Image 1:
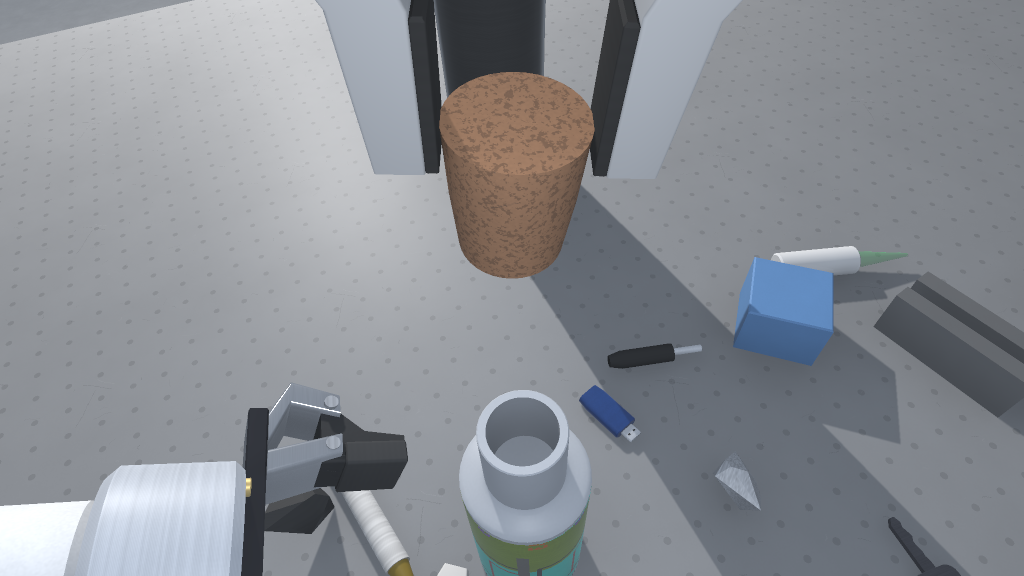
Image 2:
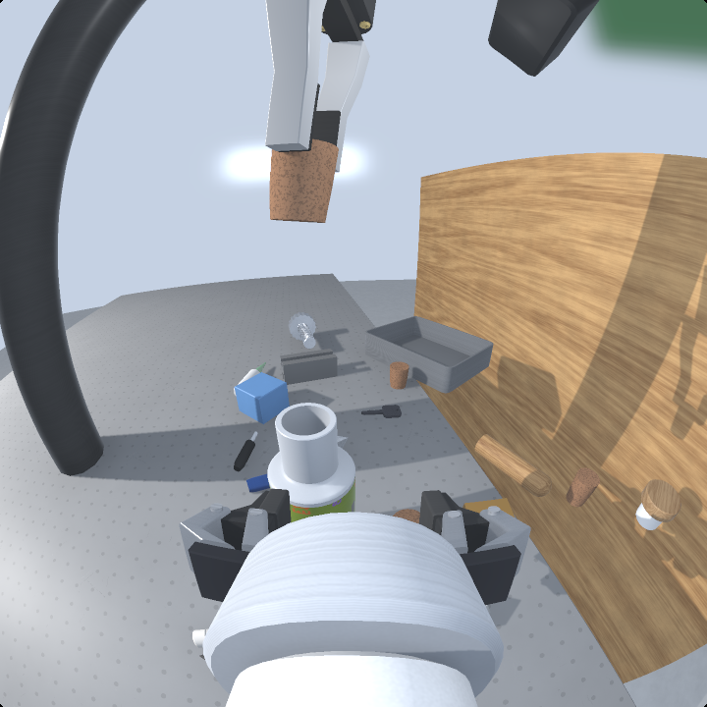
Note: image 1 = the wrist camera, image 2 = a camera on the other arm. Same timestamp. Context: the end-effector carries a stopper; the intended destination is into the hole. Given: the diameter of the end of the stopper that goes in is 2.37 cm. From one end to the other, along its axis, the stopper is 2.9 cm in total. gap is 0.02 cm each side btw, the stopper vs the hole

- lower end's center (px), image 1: (510, 236)
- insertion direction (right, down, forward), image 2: [-0.01, 0.91, 0.42]

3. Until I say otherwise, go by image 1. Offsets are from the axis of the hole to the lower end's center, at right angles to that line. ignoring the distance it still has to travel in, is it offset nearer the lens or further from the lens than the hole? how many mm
nearer the lens, 1.6 mm

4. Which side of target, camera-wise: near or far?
Near.
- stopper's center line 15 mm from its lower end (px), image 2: (301, 182)

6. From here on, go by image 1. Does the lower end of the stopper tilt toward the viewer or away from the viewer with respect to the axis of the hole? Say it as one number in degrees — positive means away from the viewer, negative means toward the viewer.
4.9
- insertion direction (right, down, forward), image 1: [0.04, 0.64, 0.77]

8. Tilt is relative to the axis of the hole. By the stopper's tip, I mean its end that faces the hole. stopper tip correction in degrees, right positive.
4.2

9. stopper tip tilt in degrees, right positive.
-4.2
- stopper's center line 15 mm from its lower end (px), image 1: (513, 183)
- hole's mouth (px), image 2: (305, 419)
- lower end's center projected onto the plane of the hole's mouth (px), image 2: (308, 420)
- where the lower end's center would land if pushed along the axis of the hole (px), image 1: (522, 435)
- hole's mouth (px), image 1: (522, 430)
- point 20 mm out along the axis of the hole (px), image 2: (302, 384)
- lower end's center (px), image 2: (297, 220)
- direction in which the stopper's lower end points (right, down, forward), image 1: [-0.04, 0.57, 0.82]
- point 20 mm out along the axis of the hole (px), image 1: (520, 400)
